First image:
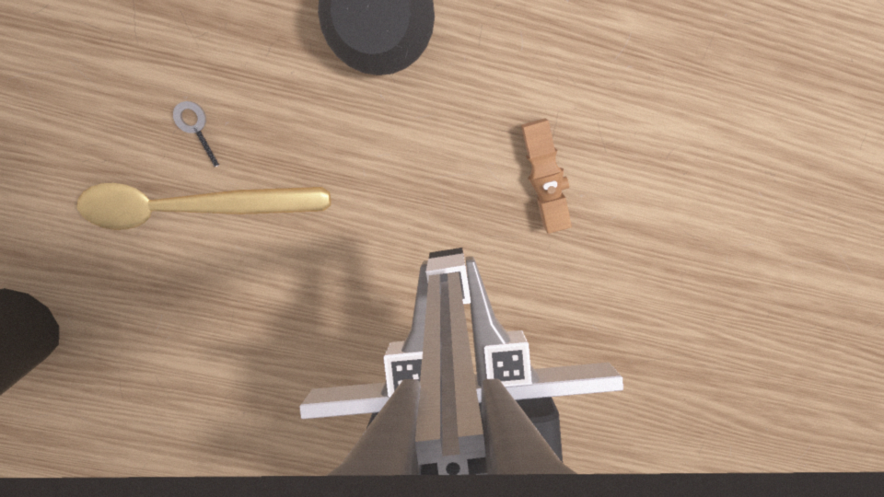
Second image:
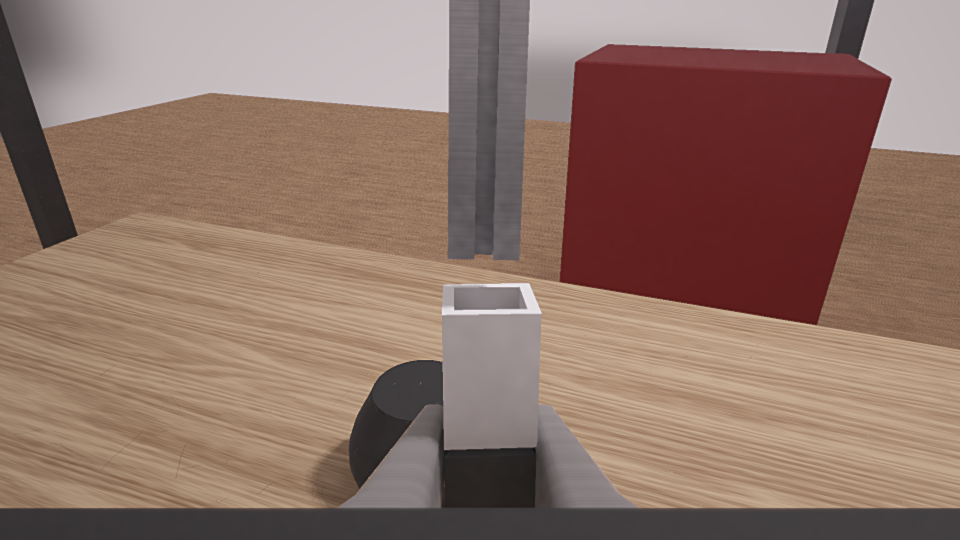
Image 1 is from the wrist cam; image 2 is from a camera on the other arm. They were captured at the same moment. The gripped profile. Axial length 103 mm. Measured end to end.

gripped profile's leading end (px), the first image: (445, 287)
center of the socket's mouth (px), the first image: (448, 287)
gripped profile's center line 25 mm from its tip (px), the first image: (446, 310)
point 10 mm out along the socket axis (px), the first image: (448, 295)
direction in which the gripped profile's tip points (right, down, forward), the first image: [-0.02, -0.18, 0.98]
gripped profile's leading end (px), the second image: (483, 250)
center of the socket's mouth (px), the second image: (488, 297)
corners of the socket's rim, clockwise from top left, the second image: (453, 287), (519, 286), (527, 309), (454, 310)
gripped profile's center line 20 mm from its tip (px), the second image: (486, 110)
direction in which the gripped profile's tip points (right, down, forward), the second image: [-0.03, 0.96, 0.27]
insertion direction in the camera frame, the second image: [-0.01, 0.96, 0.28]
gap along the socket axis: 0.7 cm
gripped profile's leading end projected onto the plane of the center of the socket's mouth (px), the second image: (483, 294)
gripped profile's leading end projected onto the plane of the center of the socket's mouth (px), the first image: (445, 282)

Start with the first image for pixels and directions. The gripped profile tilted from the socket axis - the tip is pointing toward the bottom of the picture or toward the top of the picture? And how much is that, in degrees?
0°

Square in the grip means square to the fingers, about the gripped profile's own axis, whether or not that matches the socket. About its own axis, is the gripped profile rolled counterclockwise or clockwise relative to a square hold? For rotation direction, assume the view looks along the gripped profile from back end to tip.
counterclockwise

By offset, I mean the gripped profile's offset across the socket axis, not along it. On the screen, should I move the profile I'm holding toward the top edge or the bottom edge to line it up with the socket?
bottom

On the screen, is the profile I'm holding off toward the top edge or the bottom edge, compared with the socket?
top

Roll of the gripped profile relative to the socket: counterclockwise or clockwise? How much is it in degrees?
3° clockwise

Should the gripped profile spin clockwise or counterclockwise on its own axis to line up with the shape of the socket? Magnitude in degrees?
3° counterclockwise

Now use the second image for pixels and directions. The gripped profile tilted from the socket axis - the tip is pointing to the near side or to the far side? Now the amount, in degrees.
0°

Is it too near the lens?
No
